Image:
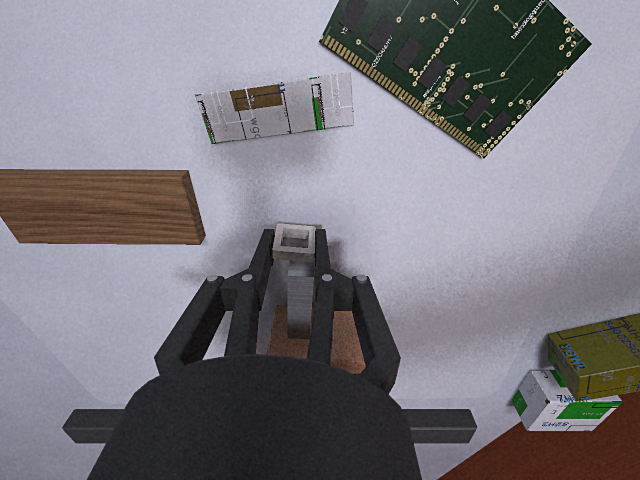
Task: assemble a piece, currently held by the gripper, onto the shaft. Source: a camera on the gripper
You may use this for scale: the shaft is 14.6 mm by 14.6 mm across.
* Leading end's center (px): (294, 246)
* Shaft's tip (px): (301, 267)
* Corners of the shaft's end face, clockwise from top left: (289, 259), (314, 260), (313, 277), (287, 275)
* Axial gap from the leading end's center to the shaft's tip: 8.4 mm
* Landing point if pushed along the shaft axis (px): (294, 258)
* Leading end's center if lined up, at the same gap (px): (302, 256)
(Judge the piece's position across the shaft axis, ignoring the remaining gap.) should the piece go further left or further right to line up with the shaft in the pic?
further right
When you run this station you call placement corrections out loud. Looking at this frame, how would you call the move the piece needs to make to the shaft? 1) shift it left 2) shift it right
2
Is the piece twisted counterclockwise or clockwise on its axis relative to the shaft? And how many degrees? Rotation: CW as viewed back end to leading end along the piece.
Counterclockwise, 0.8 degrees
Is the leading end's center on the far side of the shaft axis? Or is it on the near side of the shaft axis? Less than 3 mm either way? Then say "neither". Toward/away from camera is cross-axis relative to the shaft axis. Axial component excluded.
Far side
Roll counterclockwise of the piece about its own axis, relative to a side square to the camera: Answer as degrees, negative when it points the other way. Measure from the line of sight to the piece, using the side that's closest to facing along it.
-1.4
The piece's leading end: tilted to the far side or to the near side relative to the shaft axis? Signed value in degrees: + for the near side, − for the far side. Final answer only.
-7.5
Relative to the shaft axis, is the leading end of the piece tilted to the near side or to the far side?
Far side
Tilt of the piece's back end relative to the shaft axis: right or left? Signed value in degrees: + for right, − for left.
2.2
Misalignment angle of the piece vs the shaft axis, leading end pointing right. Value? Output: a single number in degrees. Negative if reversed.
-2.2
